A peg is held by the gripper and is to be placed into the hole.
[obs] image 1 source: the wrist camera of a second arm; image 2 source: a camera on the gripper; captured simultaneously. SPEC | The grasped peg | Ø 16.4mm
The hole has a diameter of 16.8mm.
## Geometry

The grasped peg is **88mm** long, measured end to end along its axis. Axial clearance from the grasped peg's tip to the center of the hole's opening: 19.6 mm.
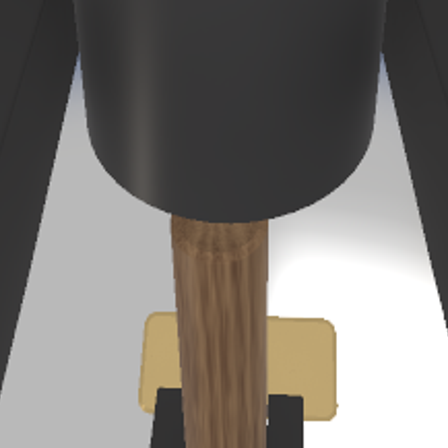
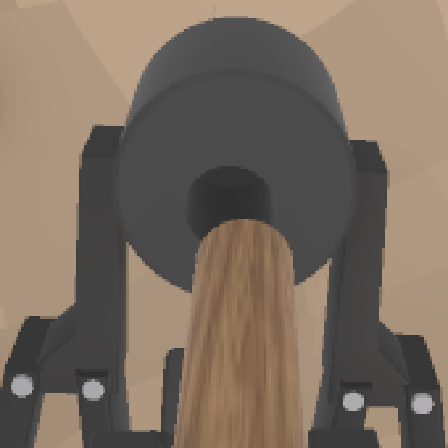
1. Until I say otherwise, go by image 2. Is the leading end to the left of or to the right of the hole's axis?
Right
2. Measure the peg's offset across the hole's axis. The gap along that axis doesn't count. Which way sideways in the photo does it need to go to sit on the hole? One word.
left
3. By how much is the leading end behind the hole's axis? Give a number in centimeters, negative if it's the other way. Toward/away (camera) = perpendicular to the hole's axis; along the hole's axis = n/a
+0.15
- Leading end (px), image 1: (219, 215)
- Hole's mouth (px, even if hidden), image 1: (235, 121)
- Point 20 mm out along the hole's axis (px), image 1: (235, 209)
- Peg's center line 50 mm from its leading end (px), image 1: (224, 394)
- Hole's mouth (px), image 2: (229, 208)
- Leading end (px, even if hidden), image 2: (244, 261)
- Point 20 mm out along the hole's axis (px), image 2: (228, 253)
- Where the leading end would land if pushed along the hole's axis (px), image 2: (244, 216)
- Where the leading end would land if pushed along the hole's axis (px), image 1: (218, 128)
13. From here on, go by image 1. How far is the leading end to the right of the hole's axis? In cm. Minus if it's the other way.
-0.28
